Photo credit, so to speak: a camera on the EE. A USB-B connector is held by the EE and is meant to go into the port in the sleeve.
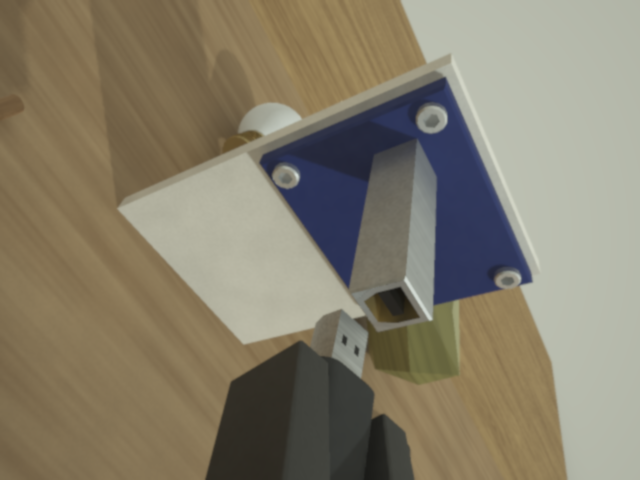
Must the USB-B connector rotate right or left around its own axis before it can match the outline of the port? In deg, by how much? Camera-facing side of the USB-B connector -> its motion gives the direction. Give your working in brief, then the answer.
Across its tip, its midline runs from [326, 313] to [352, 336]
Matched to the port, that would run from [329, 312] to [350, 337]
So it's rolled about 10° left
Answer: 10 degrees right

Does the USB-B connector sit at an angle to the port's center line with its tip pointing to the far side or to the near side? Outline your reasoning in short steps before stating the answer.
If it were straight, the USB-B connector would be seen about 51° from end-on
It's seen about 54° from end-on
Its rear end leans 54 - 51 = 3° to the far side, so its tip points to the near side
Answer: near side

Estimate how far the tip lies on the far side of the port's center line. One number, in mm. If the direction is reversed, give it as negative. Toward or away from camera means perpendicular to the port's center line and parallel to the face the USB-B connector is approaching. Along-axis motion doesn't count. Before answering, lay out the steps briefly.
Tip at [340, 325], port at [390, 307]
Gap along the axis ≈ 1.3 mm
Pushed straight in, it lands at [341, 319]
Its miss has a component of 20.3 px to the far side
Scale that way ≈ 3.56 px/mm
Offset = 20.3 / 3.56 = 5.7 mm
Answer: 5.7

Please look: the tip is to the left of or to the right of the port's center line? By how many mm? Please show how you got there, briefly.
Tip at [340, 325], port at [390, 307]
Gap along the axis ≈ 1.3 mm
Pushed straight in, it lands at [341, 319]
Its miss has a component of 47.1 px left
Scale that way ≈ 5.43 px/mm
Offset = 47.1 / 5.43 = 8.7 mm
Answer: 8.7 mm left

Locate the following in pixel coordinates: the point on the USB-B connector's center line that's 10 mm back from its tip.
[330, 371]

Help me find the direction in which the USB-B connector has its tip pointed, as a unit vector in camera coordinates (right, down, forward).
[0.19, -0.70, 0.69]

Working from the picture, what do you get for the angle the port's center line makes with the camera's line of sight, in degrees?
48

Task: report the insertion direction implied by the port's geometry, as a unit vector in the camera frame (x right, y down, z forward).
[0.17, -0.66, 0.74]

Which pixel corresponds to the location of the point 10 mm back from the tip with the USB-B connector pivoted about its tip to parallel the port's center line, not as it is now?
[331, 369]
